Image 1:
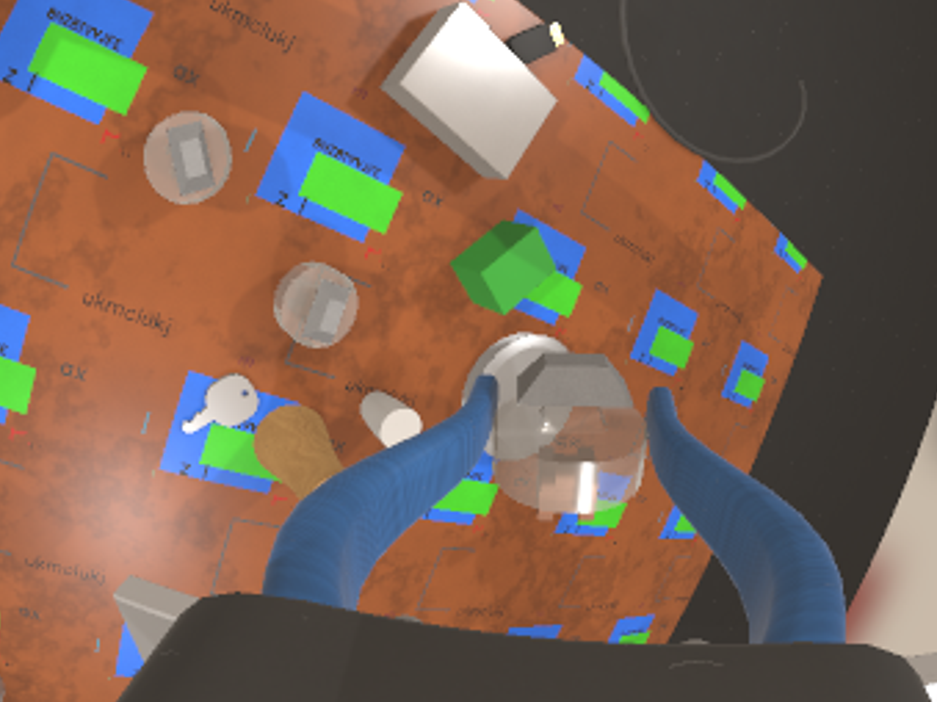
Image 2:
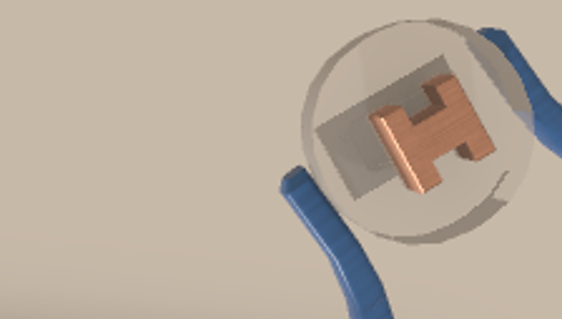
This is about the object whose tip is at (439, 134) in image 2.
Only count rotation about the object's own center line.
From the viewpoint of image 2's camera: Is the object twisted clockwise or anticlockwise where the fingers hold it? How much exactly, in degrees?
clockwise, 6.8°
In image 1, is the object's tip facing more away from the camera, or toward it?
away
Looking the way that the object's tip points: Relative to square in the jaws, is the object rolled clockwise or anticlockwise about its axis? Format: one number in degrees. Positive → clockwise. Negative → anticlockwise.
-6.8
